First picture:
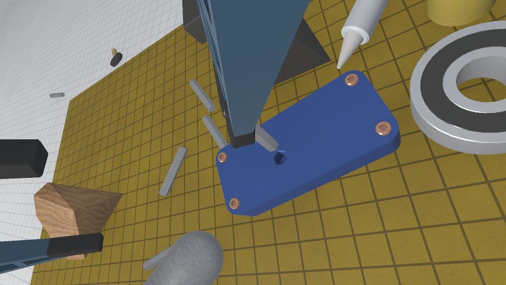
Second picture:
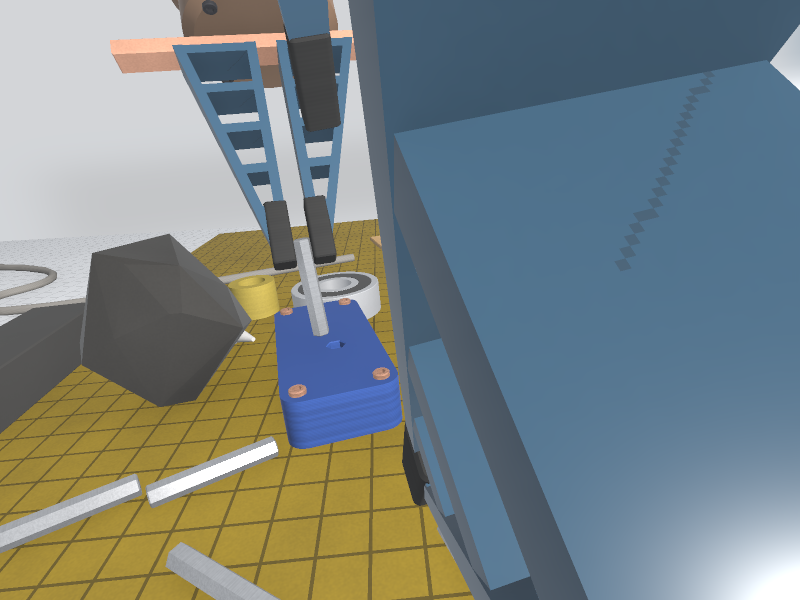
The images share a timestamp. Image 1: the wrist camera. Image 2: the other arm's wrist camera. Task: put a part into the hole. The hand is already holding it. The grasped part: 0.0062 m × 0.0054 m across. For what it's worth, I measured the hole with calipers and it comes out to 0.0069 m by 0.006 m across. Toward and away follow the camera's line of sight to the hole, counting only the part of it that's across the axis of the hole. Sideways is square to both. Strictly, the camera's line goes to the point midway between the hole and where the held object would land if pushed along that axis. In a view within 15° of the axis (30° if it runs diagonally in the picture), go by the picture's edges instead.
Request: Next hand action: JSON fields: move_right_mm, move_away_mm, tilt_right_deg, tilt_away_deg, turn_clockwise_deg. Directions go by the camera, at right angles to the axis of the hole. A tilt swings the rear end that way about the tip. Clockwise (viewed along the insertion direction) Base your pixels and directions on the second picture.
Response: {"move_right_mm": 4.6, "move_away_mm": -0.2, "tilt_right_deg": 3, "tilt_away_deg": -3, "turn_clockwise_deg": 17}
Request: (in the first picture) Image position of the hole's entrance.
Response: [280, 157]
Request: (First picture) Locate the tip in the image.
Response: [272, 145]
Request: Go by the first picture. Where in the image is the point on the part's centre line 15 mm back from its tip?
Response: [257, 133]
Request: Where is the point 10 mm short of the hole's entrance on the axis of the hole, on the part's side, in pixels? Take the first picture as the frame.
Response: [270, 152]
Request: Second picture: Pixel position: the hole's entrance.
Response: [336, 344]
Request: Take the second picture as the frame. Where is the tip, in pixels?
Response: [321, 333]
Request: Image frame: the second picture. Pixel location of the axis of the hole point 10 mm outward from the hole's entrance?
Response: [332, 319]
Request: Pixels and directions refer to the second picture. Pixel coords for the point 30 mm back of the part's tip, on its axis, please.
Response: [304, 253]
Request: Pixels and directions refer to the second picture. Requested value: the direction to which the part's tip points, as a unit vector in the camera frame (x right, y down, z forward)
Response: [0.15, 0.94, 0.29]
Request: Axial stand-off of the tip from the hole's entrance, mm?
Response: 5 mm
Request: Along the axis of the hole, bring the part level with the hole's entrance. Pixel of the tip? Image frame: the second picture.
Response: [323, 346]
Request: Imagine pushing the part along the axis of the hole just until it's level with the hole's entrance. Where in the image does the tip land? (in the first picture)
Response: [277, 148]
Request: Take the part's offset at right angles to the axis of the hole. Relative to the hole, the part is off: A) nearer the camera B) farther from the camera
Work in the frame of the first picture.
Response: B
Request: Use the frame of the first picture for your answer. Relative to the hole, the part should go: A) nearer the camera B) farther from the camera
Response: A
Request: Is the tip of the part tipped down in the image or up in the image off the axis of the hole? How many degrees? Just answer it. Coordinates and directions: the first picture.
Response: Down, 5°
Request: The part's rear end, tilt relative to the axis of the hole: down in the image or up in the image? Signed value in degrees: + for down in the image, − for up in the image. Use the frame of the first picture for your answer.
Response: -5
